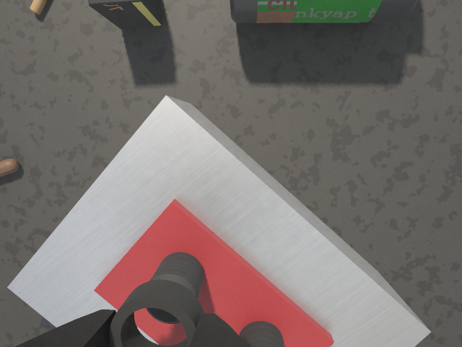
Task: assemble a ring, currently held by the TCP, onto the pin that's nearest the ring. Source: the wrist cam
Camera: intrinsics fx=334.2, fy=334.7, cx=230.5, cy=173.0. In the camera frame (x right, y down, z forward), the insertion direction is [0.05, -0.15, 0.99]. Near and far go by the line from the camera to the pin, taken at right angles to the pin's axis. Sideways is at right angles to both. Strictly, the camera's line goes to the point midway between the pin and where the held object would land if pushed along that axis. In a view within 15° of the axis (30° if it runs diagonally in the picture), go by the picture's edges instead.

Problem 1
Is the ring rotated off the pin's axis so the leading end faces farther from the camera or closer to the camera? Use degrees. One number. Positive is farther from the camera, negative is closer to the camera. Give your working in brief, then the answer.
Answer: Leading end at (164, 317)
10 mm back along its center line: (154, 336)
If it were straight, that would be at (155, 336)
The difference has a component of 1.0 px farther from the camera
At about 2.95 px/mm, that's 1.0 / 2.95 = 0.3 mm
Its back end leans asin(0.3 / 10) = 2° that way, so its leading end points closer to the camera
So: -2
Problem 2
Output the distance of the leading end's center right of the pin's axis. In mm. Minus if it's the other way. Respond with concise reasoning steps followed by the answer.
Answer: Leading end at (164, 317), pin at (168, 302)
Gap along the axis ≈ 9.8 mm
Pushed straight on, it lands at (170, 302)
Its miss has a component of 1.8 px right
Scale that way ≈ 2.74 px/mm
Offset = 1.8 / 2.74 = 0.7 mm
So: 0.7
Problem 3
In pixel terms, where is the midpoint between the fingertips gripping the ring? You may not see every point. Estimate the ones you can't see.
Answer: (159, 327)
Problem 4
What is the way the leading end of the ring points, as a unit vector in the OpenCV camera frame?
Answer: [0.09, -0.17, 0.98]
